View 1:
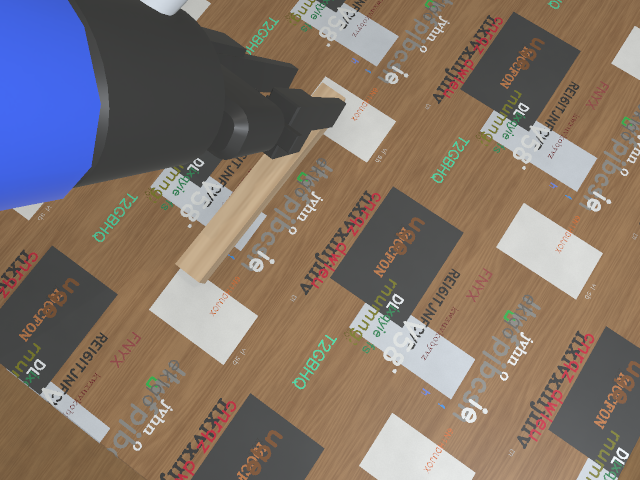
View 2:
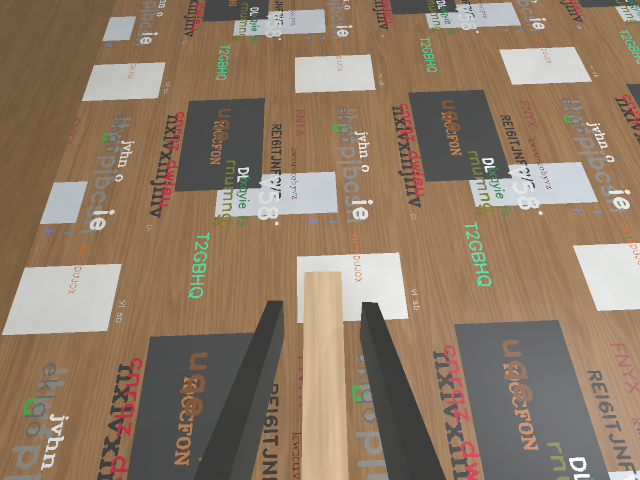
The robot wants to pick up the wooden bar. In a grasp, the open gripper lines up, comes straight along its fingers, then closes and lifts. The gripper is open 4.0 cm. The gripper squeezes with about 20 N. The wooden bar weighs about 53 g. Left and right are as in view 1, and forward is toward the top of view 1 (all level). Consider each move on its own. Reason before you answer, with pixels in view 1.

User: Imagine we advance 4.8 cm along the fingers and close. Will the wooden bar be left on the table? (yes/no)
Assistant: Open fingertips: (314, 83) and (348, 109)
Their height above the table: 1.0 cm
Way in: clear.
The fingers overlap it by 1.5 cm from their tips.
Width at the pads: 2.5 cm
Once gripped, the pads press on it head-on.
Weight: about 53 g
Center of mass: (264, 180)
The pads can hold that.
Answer: no

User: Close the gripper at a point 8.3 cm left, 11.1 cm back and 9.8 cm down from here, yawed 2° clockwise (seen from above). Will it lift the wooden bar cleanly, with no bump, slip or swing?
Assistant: Open fingertips: (215, 237) and (244, 262)
Their height above the table: -4.8 cm
Way in: a finger hits the table at (198, 297).
Answer: No

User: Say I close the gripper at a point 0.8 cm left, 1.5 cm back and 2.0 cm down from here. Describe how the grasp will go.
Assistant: Open fingertips: (284, 111) and (321, 138)
Their height above the table: 3.0 cm
Way in: clear.
Between the pads: nothing. They close 0.8 cm short of it.
Answer: The fingers miss it, and close on air.

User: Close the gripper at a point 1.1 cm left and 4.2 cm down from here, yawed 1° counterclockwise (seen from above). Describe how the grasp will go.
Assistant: Open fingertips: (282, 107) and (317, 132)
Their height above the table: 0.8 cm
Way in: a finger hits the wooden bar at (305, 144).
Answer: A finger hits the wooden bar on the way in.

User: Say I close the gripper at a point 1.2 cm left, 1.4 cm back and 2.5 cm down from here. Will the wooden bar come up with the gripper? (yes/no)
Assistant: Open fingertips: (280, 113) and (317, 140)
Their height above the table: 2.5 cm
Way in: clear.
Between the pads: nothing. They close 0.2 cm short of it.
Answer: no

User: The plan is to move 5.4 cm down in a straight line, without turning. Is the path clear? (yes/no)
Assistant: Path of the gripper's tip: (311, 95) to (312, 126)
Height above the table: 5.0 cm to -0.4 cm
After 4.4 cm, a finger hits the table at (324, 143).
Answer: no
